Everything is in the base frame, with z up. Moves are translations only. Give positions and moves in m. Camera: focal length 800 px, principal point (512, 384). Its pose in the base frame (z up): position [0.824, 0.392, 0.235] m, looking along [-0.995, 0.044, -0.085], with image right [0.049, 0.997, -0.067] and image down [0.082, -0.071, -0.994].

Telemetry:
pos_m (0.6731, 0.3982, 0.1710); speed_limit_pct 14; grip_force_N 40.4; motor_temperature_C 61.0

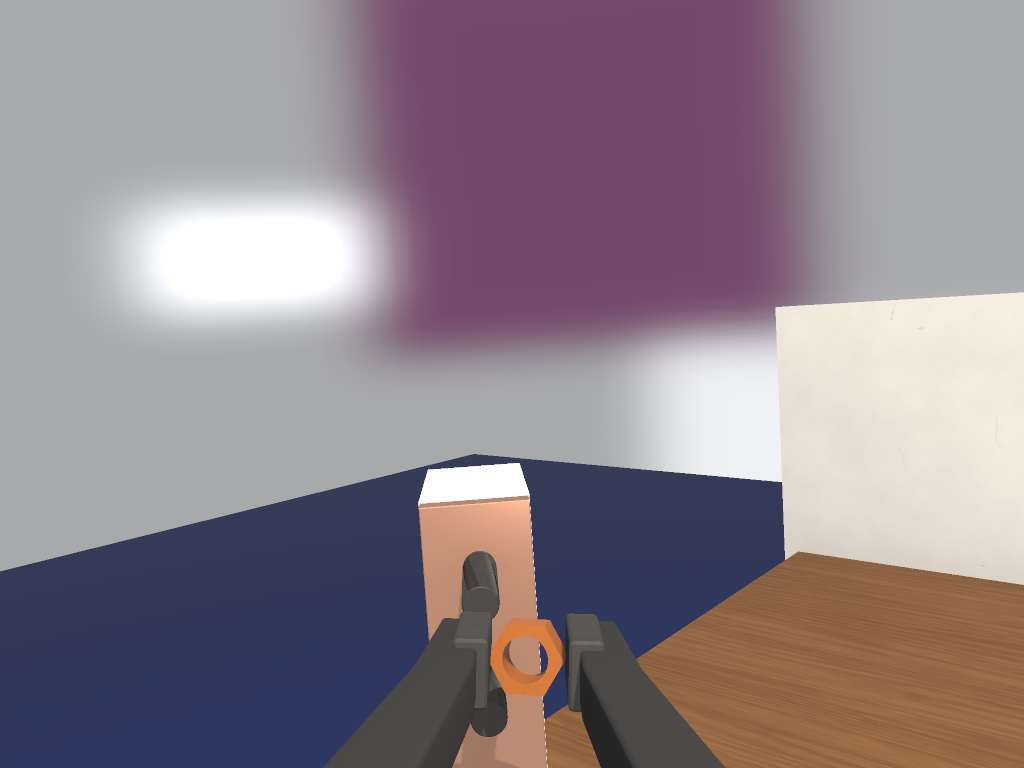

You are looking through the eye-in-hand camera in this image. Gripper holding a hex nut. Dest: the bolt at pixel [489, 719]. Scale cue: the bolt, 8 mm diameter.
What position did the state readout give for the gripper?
(0.6731, 0.3982, 0.1710)
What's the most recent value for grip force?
40.4 N
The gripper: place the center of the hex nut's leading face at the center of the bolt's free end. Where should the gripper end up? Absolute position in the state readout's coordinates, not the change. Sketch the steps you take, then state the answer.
Now at (0.6731, 0.3982, 0.1710)
Move by (-0.0056, -0.0093, -0.0161)
x: 0.6731 - 0.0056 = 0.6675
y: 0.3982 - 0.0093 = 0.3889
z: 0.1710 - 0.0161 = 0.1549
Answer: (0.6675, 0.3889, 0.1549)
